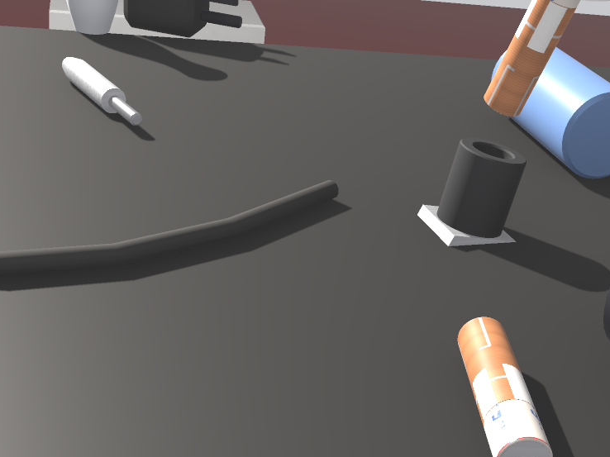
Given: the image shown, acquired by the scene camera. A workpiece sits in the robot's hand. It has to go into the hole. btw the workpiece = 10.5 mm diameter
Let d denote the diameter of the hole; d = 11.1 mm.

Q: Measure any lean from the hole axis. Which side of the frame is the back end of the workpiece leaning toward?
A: Right
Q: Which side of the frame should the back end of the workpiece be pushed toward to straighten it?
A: Left
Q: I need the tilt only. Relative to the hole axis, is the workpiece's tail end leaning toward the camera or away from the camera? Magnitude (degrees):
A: Toward, 12 degrees
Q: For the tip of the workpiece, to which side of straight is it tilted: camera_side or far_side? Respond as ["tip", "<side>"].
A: ["tip", "far_side"]
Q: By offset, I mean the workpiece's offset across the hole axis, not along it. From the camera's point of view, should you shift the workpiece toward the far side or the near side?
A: The far side
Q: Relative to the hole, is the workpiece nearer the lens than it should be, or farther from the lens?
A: Nearer
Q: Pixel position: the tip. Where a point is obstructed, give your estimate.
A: (501, 105)
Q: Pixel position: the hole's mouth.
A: (493, 150)
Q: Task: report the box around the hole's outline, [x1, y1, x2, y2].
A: [474, 142, 513, 158]
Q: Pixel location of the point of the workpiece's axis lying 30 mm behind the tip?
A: (555, 2)
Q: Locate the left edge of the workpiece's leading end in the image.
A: (484, 97)
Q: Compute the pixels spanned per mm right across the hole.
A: 3.7
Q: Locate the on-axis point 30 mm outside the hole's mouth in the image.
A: (530, 41)
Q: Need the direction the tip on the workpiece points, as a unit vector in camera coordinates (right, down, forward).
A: [-0.36, 0.72, 0.60]
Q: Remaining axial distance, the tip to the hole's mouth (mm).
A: 12.8 mm
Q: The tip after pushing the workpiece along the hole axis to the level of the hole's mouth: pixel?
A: (486, 151)
